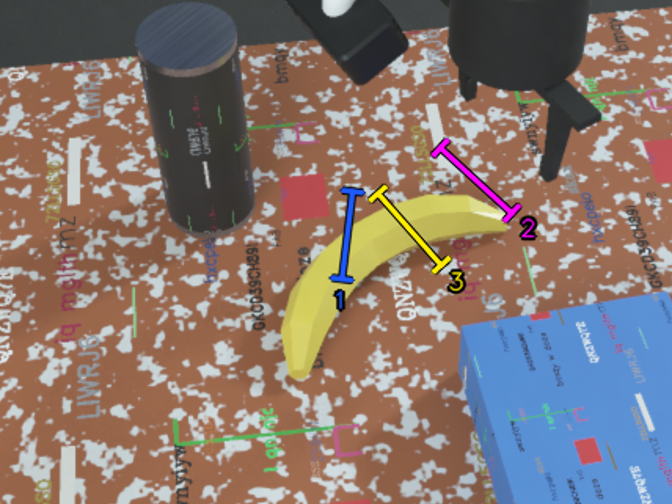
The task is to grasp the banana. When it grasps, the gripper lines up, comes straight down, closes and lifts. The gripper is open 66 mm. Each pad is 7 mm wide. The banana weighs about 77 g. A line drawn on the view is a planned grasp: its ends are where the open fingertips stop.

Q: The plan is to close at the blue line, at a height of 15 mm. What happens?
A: A finger hits the banana on the way in.
